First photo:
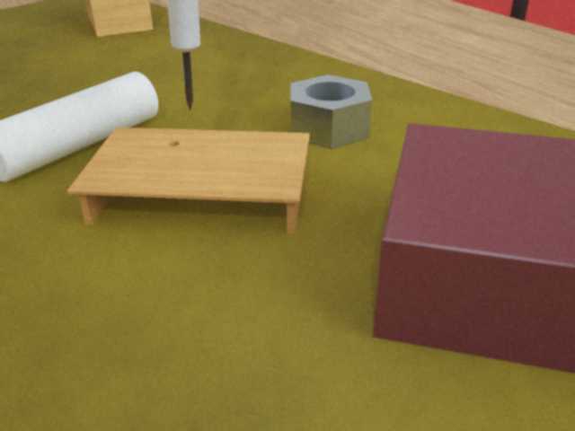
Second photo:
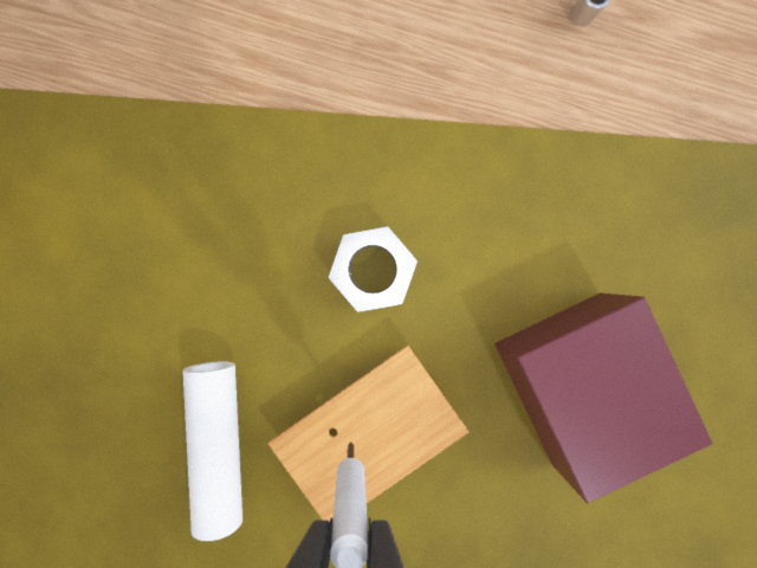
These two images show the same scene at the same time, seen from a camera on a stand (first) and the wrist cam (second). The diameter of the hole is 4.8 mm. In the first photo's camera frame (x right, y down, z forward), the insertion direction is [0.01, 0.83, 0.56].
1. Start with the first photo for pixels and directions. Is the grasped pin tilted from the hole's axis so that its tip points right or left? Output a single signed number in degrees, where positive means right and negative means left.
-2
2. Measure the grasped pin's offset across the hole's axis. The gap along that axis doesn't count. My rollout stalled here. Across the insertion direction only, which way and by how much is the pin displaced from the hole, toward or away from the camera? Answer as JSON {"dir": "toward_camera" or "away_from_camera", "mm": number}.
{"dir": "toward_camera", "mm": 7}
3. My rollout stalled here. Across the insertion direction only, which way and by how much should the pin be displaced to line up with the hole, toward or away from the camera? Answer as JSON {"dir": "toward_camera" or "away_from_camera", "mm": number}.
{"dir": "away_from_camera", "mm": 7}
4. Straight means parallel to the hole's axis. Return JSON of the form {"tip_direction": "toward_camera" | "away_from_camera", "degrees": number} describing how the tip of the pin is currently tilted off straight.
{"tip_direction": "away_from_camera", "degrees": 3}
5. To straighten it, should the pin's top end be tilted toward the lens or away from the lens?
Away from the lens, 3 degrees.
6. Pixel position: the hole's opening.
[173, 143]
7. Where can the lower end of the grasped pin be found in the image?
[190, 110]
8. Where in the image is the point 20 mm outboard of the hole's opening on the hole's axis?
[167, 99]
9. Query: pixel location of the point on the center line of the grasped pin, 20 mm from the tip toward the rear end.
[186, 62]
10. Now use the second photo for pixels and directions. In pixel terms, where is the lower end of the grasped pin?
[350, 442]
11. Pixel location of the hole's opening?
[332, 432]
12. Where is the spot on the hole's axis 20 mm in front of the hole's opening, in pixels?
[327, 450]
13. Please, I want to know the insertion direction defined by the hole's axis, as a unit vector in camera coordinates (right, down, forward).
[0.00, -0.02, 1.00]
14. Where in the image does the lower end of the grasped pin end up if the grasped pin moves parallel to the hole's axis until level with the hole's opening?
[353, 427]
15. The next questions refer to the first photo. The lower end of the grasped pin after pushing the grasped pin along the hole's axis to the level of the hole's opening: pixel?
[194, 148]
